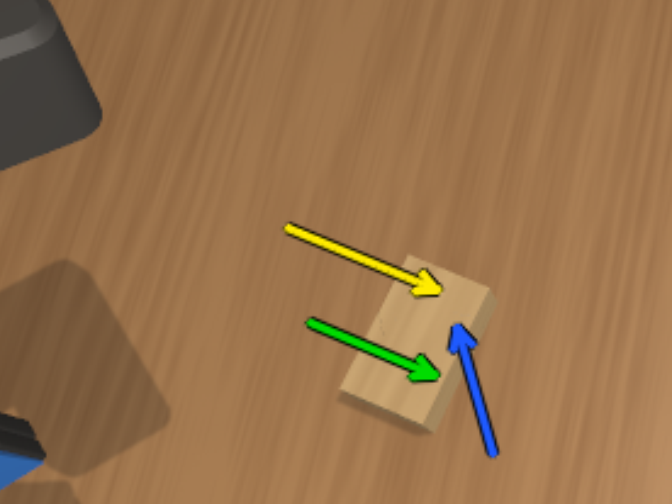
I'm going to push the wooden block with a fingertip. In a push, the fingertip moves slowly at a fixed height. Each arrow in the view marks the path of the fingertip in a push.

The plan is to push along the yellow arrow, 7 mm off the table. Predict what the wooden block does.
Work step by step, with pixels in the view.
The push goes from (288, 228) to (436, 289).
In the view, it goes mostly right.
The center of mass is at (421, 344).
The push's line passes above the center of mass.
Pushing right, above the center of mass, turns it clockwise.
Answer: It slides, and turns clockwise by about 30° (seen from above).
